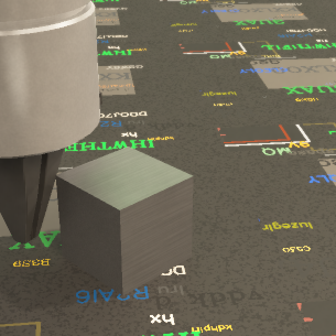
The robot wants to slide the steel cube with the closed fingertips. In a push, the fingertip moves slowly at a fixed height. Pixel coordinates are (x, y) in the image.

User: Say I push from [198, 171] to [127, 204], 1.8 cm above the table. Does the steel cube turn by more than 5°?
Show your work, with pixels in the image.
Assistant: In the image, it goes mostly left.
The center of mass is at [125, 217].
The push's line passes above the center of mass.
Pushing left, above the center of mass, turns it counterclockwise.
Answer: Yes.
